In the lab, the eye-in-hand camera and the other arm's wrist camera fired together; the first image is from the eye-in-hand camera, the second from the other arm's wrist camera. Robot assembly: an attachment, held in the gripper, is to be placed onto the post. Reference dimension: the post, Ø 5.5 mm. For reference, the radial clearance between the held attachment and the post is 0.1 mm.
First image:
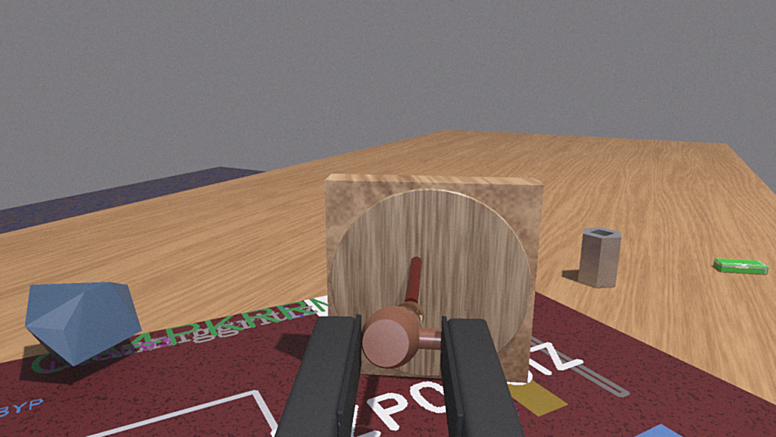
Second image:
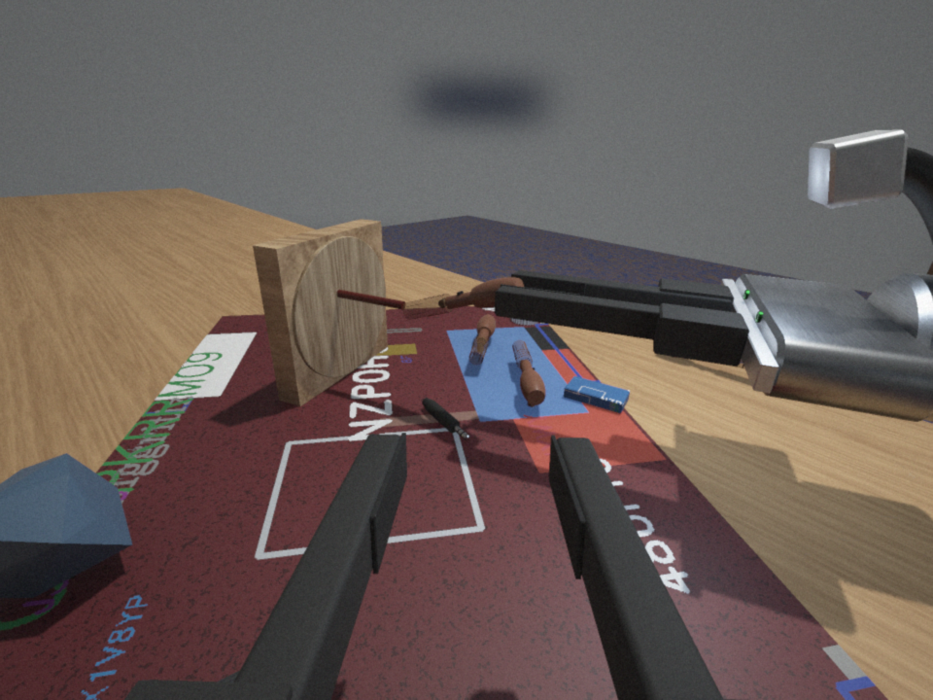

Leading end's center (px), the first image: [410, 315]
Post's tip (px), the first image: [411, 304]
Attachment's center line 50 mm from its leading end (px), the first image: [397, 330]
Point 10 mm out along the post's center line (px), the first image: [409, 315]
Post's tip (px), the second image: [403, 305]
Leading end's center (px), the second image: [408, 311]
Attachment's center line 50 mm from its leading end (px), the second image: [476, 297]
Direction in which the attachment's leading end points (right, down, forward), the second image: [-0.85, 0.11, 0.51]
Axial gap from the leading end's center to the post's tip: 3.2 mm
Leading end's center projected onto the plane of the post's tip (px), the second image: [403, 310]
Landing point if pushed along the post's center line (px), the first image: [410, 311]
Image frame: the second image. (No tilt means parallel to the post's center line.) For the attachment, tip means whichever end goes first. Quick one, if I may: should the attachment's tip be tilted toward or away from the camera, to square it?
Toward
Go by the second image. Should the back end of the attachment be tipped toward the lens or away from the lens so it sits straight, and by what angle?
Away from the lens, 10°
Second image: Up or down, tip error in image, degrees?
Down 18°
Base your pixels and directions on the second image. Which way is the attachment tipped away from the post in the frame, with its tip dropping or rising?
dropping
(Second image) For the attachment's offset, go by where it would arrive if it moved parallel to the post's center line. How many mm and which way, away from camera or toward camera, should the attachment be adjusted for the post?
1.2 mm toward the camera.
